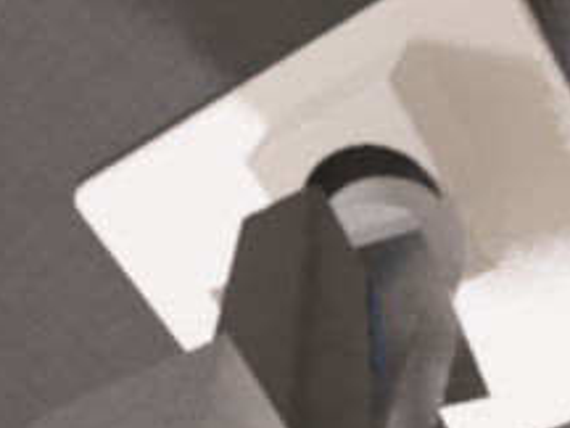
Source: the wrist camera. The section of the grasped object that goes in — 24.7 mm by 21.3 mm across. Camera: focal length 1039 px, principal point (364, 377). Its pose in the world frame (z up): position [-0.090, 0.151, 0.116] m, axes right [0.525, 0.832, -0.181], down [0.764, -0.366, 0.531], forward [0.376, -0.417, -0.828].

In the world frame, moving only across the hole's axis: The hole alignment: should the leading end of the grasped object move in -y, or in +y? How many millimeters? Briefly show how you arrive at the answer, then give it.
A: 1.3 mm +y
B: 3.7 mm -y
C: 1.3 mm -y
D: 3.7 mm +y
Move right ≈ -4.4 mm, along [0.79, 0.62, 0.00]
Move away from the camera ≈ 1.2 mm, along [0.62, -0.79, 0.00]
y: -4.4 × 0.62 + 1.2 × -0.79 = -3.7 mm
Answer: B
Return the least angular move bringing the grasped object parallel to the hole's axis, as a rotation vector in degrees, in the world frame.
[-4, -2, 0]
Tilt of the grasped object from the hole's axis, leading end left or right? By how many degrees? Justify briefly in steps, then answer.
Leading end at (398, 229)
10 mm back along its center line: (384, 264)
If it were straight, that would be at (387, 260)
The difference has a component of 1.6 px left
At about 7.44 px/mm, that's 1.6 / 7.44 = 0.2 mm
Its back end leans asin(0.2 / 10) = 1° that way, so its leading end points right
Answer: 1° right
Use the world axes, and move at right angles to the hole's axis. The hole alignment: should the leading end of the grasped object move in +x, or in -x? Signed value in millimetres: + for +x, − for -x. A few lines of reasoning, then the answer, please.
Move right ≈ -4.4 mm, along [0.79, 0.62, 0.00]
Move away from the camera ≈ 1.2 mm, along [0.62, -0.79, 0.00]
x: -4.4 × 0.79 + 1.2 × 0.62 = -2.7 mm
Answer: -2.7
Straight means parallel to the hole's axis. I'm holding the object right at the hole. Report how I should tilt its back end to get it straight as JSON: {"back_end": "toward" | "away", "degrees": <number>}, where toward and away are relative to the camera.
{"back_end": "toward", "degrees": 4}
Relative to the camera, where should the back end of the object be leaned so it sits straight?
Toward the camera
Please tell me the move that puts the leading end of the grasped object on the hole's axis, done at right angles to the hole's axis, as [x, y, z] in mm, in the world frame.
[-2.7, -3.7, 0.0]
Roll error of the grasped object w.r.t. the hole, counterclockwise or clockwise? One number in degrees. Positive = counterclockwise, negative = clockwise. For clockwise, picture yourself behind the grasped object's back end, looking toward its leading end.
-9
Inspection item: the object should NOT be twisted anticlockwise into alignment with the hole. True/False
False
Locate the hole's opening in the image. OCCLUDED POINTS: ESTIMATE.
(371, 215)
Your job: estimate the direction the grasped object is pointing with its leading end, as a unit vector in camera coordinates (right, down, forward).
[0.22, -0.58, 0.79]
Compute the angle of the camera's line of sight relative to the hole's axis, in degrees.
26
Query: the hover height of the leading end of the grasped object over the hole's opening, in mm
3.5
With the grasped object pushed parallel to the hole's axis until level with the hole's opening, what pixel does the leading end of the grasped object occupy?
(402, 219)
